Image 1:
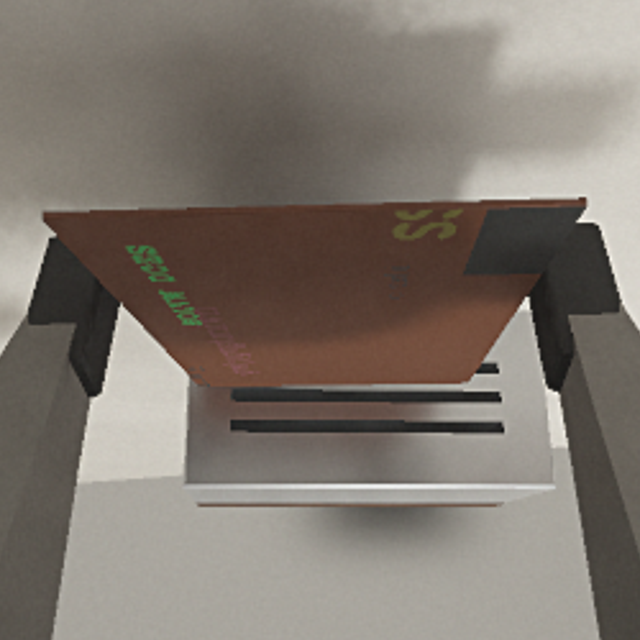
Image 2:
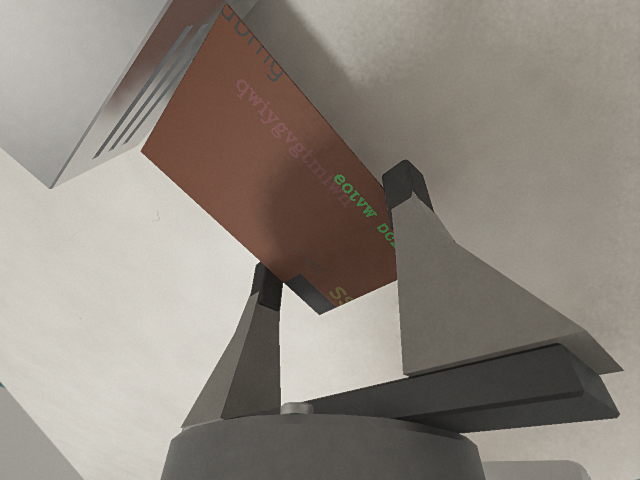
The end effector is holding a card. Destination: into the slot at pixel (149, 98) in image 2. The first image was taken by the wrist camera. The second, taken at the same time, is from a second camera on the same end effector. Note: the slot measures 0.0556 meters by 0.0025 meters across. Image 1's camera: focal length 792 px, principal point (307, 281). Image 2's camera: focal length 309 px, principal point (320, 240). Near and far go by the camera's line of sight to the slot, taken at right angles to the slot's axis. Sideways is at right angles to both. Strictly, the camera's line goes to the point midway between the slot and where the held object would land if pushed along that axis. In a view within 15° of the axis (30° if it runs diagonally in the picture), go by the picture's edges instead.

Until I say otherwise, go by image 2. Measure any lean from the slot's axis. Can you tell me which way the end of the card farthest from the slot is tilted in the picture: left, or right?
Right

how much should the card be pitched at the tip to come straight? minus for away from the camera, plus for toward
+5°

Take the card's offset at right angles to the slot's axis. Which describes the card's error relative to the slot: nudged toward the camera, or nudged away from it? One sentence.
It's nudged toward the camera.

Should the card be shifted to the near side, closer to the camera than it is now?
No

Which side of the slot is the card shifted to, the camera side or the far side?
The camera side, 3.2 mm.

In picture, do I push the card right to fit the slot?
No
